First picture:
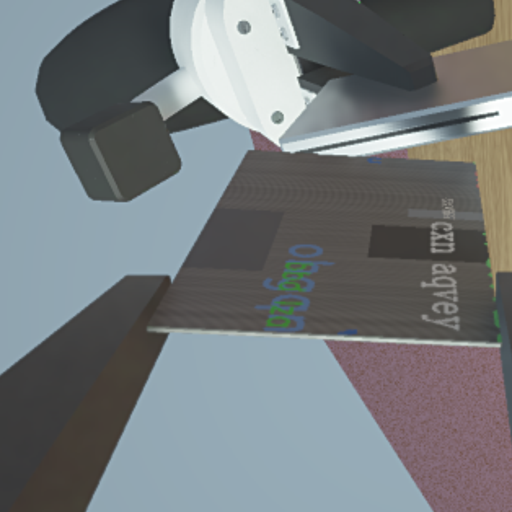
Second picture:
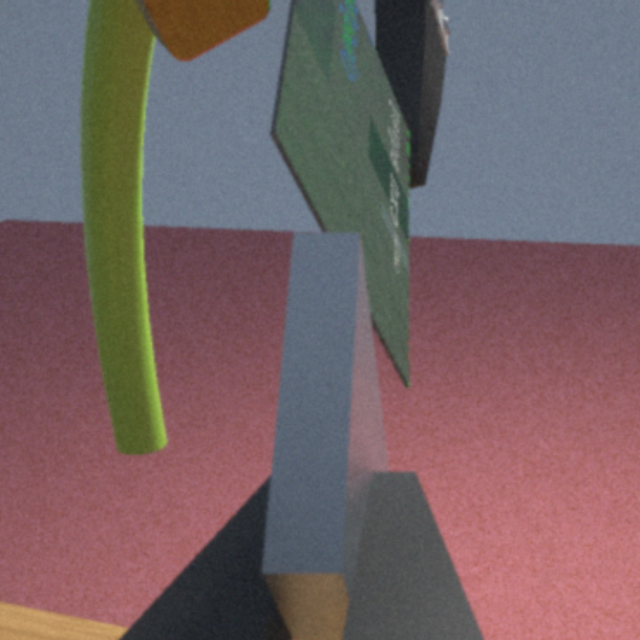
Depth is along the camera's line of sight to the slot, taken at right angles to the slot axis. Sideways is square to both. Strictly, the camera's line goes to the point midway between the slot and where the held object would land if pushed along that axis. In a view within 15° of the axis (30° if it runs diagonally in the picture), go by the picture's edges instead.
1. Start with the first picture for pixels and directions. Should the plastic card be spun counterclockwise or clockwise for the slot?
Counterclockwise
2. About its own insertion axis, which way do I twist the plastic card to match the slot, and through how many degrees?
Counterclockwise, through 18 degrees.
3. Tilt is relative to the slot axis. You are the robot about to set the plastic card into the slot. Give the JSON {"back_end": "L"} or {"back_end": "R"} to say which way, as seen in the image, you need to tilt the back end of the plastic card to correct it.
{"back_end": "L"}
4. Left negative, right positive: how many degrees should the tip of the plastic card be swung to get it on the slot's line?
7°
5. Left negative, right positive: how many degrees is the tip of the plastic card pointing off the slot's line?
-7°
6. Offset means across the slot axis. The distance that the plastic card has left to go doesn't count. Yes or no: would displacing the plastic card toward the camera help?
Yes
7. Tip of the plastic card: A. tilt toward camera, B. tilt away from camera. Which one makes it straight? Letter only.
A
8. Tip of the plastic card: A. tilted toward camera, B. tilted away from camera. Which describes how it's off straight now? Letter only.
B
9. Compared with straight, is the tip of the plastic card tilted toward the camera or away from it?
The tip is tilted 9° away from the camera.
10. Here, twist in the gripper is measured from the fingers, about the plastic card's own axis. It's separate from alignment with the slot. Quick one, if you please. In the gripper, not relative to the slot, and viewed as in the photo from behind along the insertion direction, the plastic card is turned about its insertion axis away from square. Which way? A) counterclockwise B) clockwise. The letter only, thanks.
B
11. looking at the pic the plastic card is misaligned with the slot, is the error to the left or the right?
to the left
